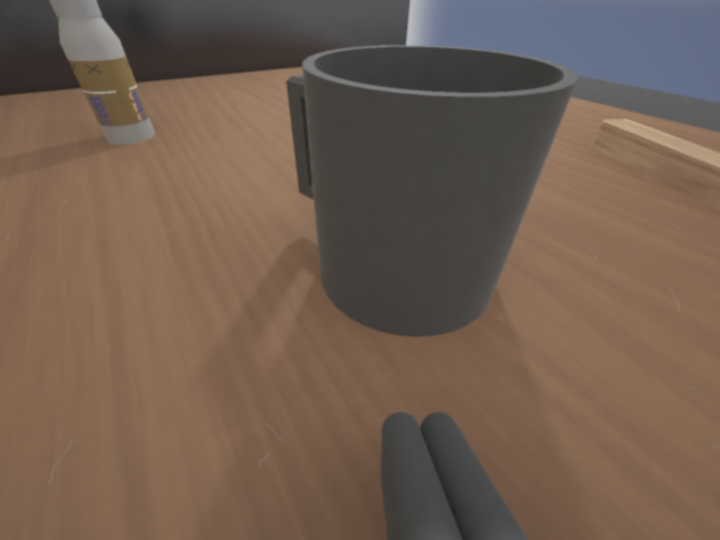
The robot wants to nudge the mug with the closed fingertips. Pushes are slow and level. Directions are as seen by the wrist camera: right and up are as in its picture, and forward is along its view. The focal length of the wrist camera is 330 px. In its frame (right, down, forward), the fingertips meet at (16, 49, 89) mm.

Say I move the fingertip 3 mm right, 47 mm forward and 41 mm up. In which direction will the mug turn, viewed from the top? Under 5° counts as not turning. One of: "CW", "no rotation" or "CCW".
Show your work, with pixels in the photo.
The push goes from (417, 452) to (404, 290).
In the photo, it goes mostly up.
The center of mass is at (403, 198). Projected to the push's height, it's at (398, 243).
The push's line passes through the center of mass.
Pushing up, through the center of mass, slides it with almost no turn.
Answer: no rotation
